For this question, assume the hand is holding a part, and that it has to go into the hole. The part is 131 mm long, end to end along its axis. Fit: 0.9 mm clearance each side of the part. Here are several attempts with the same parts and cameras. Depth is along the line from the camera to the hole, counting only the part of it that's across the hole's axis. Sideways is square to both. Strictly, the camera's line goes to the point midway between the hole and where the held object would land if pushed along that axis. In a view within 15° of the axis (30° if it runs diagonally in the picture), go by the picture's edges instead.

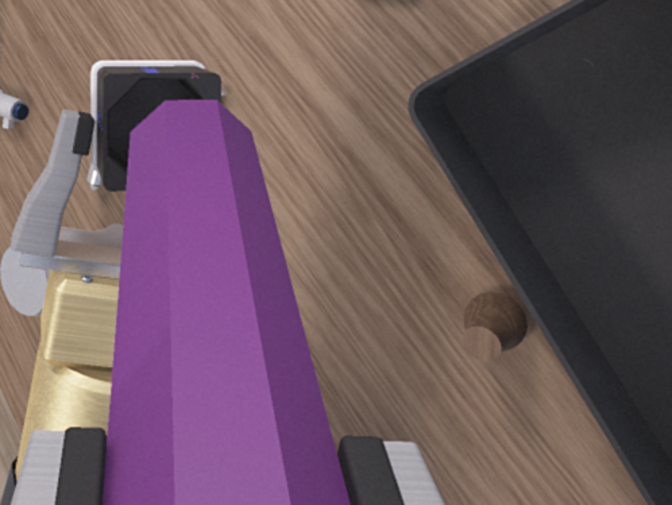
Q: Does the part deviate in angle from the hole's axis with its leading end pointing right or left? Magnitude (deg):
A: right, 9.6°

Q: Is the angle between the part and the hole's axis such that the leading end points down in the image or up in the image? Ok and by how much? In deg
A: up, 18.7°
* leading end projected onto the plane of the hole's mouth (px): [168, 129]

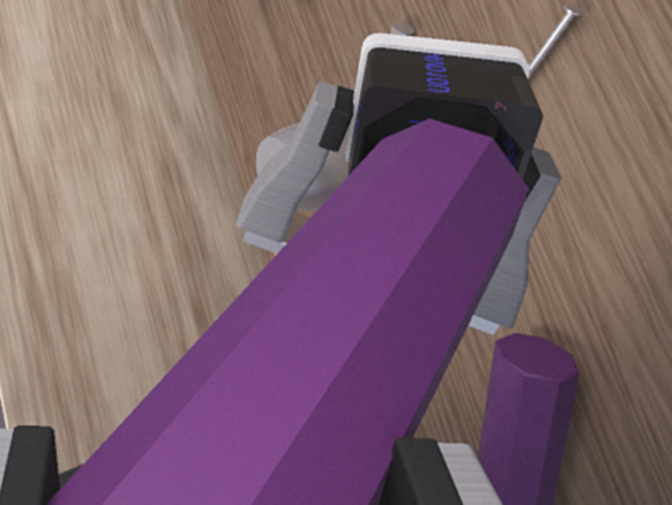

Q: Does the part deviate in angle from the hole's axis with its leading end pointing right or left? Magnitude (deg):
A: right, 20.4°
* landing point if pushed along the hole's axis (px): [444, 170]

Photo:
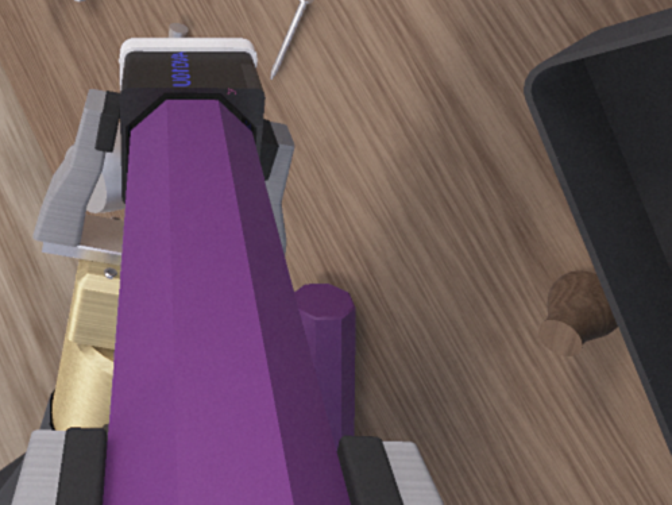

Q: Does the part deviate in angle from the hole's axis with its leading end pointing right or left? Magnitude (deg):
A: 0.0°

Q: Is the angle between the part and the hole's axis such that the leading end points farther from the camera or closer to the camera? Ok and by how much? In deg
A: 0.0°
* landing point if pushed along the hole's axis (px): [190, 150]

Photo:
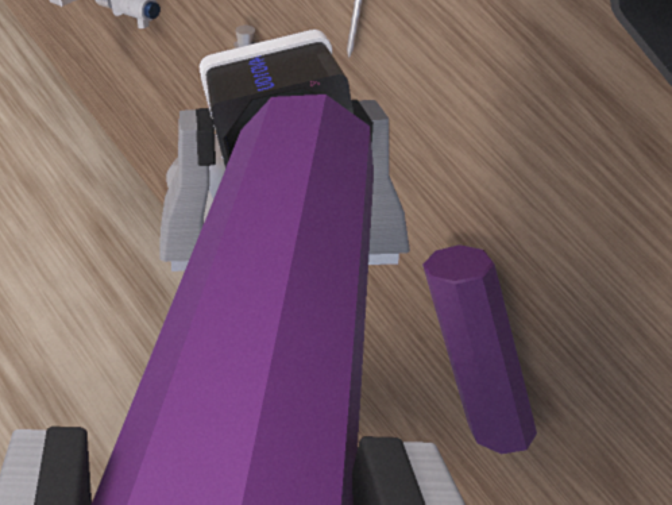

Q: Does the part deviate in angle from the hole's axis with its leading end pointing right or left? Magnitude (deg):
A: right, 17.6°
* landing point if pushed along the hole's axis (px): [296, 123]

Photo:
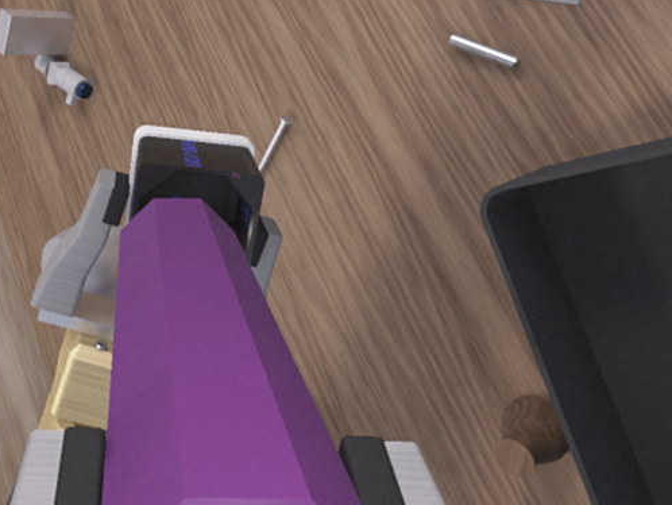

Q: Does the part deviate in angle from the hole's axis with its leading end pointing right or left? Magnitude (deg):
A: left, 1.8°

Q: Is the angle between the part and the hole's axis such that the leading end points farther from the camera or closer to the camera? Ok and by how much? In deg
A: farther, 8.2°
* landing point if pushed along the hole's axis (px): [174, 232]

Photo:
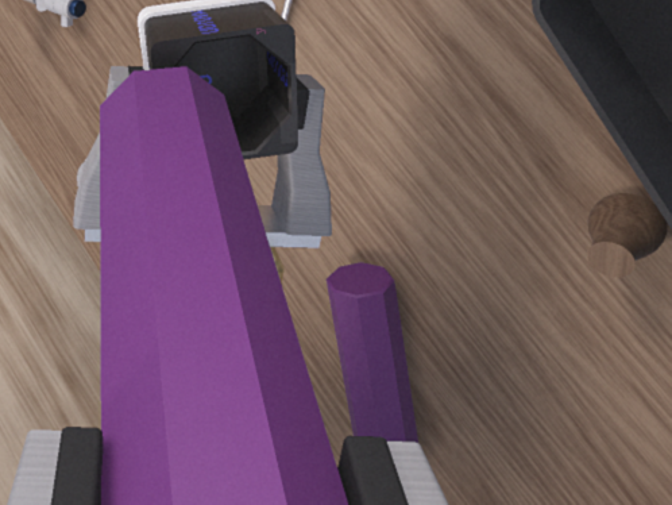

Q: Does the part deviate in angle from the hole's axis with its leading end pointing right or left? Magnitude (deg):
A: right, 4.2°

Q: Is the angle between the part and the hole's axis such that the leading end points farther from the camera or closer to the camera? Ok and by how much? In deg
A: closer, 10.2°
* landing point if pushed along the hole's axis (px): [161, 112]
